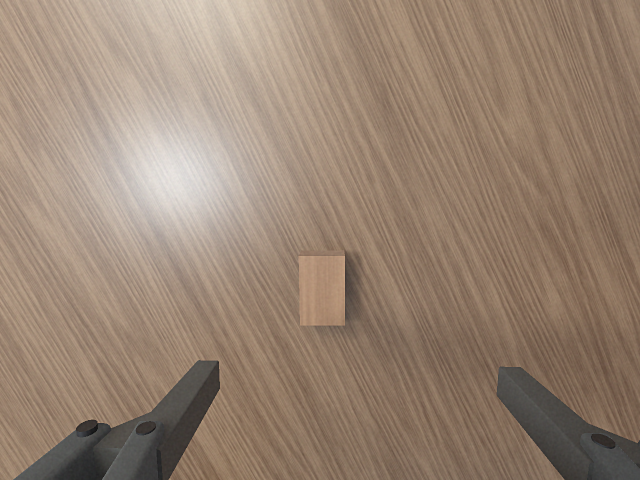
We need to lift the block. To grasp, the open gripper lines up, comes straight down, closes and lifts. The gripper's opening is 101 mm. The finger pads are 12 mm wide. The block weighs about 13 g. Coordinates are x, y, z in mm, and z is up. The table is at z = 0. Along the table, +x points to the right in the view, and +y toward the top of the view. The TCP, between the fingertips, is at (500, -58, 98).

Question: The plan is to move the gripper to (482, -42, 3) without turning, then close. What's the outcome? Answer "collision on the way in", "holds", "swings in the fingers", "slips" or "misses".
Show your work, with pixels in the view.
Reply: Open fingertips: (238, 271) and (398, 273)
Their height above the table: 3 mm
Way in: clear.
The fingers overlap it by 15 mm from their tips.
Width at the pads: 26 mm
Once gripped, the pads press on it head-on.
Weight: about 13 g
Center of mass: (322, 286), 7 mm horizontally from the middle of where it's gripped
The pads can hold that.
Answer: holds

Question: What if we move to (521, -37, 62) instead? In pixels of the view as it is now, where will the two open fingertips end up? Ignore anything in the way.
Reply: (287, 291) and (509, 294)

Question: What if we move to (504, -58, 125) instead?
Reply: (203, 424) and (557, 434)

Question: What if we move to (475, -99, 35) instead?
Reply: (215, 381) and (393, 386)

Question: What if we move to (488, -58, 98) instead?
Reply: (185, 374) and (462, 380)

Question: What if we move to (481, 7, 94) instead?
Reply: (160, 196) and (449, 198)

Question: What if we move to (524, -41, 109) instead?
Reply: (278, 345) and (596, 351)

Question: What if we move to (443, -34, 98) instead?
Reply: (62, 309) and (340, 313)
